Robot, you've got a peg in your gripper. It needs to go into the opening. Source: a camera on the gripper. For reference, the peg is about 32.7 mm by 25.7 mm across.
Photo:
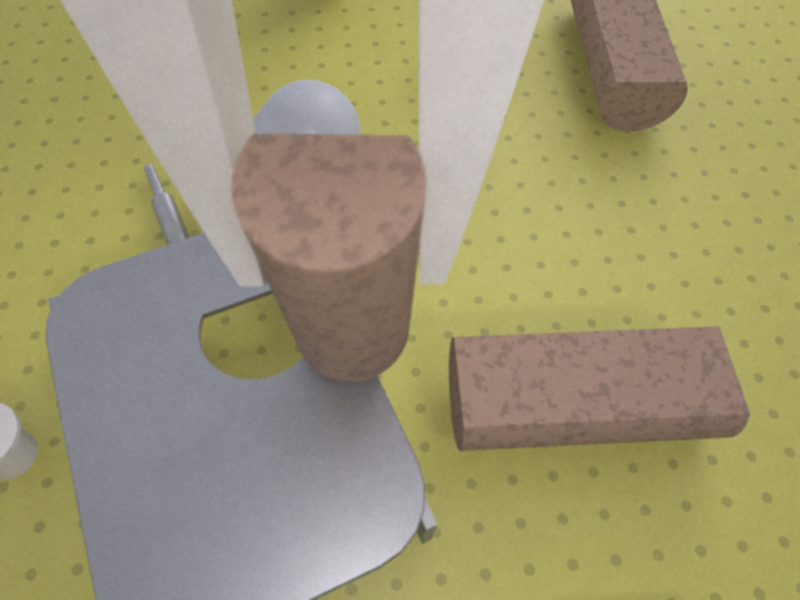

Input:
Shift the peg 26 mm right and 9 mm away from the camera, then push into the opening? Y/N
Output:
No. That move goes the wrong way. Tilt the peg's top 3° right and 9° away from the camera, pivoting on its tip. Turn it 24° counterclockwise, as seen from its top. Shift the peg 26 mm left and 9 mm away from the camera. Then slide it straight in.
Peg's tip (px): [352, 325]
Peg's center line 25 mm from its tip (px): [347, 294]
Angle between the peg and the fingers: 26°
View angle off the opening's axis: 30°
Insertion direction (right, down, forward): [-0.02, 0.51, 0.86]
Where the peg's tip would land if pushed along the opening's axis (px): [352, 331]
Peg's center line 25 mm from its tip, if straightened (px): [347, 278]
